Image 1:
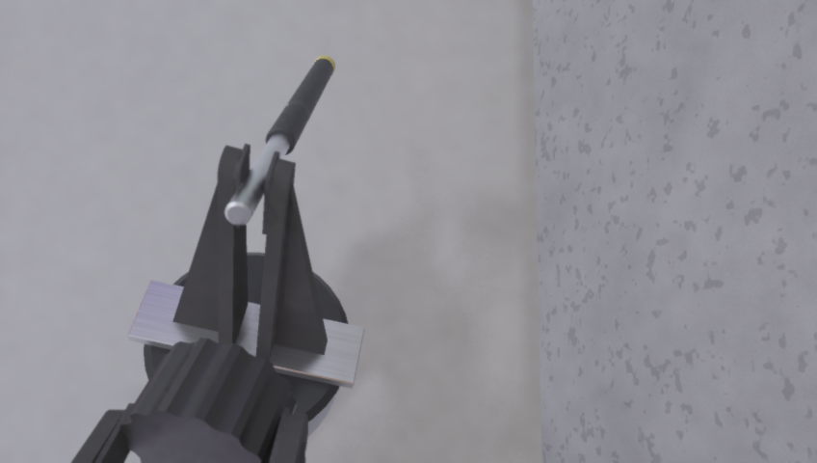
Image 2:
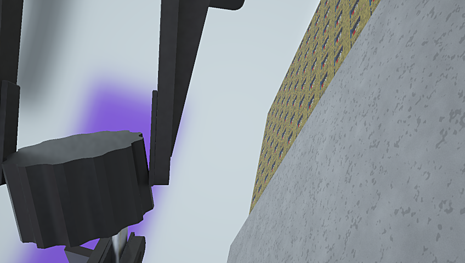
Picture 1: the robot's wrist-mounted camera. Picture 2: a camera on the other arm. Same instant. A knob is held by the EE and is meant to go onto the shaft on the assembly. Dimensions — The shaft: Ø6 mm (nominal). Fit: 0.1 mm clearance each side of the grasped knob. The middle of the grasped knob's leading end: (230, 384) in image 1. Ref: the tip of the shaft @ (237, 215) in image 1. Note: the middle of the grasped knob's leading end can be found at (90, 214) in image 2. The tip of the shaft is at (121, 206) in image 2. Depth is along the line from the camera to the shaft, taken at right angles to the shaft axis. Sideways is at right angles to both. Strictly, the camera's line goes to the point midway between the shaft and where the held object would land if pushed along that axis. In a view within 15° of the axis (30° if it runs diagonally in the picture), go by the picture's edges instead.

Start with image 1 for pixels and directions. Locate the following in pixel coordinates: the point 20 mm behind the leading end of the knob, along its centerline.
(193, 456)

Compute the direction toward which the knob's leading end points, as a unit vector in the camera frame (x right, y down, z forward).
[0.20, -0.63, 0.75]

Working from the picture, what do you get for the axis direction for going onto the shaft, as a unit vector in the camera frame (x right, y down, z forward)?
[0.01, -0.46, 0.89]

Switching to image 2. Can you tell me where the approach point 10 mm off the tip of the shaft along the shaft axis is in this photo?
(122, 181)

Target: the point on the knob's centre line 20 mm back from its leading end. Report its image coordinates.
(77, 145)

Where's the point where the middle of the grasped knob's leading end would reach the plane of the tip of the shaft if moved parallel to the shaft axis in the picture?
(89, 233)

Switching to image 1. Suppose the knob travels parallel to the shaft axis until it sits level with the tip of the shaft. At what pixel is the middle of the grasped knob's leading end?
(235, 370)

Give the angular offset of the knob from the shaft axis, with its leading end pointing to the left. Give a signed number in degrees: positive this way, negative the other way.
-4

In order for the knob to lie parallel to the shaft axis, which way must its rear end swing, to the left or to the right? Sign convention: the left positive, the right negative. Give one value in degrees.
-4

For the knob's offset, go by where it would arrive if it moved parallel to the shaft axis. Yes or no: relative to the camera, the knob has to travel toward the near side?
Yes

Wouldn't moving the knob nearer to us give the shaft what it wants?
Yes

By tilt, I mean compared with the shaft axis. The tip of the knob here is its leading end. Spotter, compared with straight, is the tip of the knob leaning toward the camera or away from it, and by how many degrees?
Toward the camera, 17°

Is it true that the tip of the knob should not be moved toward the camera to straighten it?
Yes
